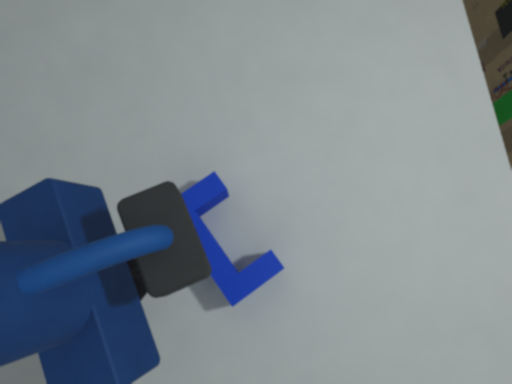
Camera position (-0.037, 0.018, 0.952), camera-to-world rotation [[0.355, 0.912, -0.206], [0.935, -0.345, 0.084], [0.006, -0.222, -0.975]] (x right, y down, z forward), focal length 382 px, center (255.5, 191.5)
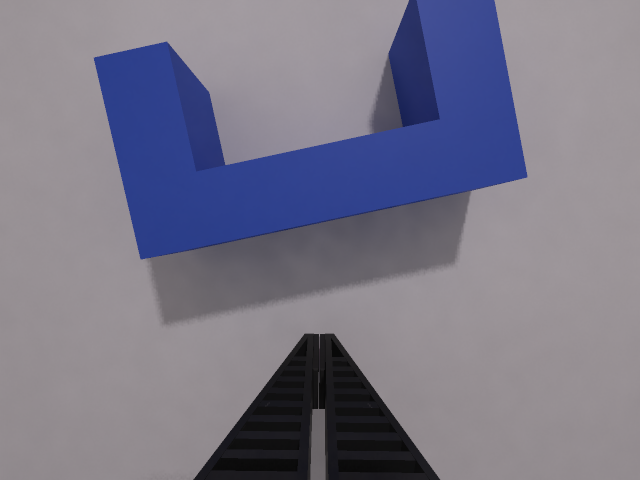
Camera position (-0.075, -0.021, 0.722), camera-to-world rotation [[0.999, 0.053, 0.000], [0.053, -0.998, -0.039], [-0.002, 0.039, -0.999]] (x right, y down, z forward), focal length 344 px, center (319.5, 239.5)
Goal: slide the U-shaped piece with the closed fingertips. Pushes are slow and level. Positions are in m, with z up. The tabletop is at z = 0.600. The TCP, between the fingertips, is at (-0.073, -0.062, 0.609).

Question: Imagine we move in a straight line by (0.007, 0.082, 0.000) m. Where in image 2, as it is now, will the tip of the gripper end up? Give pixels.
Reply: (354, 102)

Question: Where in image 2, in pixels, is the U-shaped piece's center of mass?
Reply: (317, 155)

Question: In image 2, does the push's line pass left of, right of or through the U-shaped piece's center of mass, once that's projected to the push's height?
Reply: Right of it

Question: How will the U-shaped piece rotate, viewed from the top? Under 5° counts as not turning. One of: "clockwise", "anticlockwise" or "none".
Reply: anticlockwise
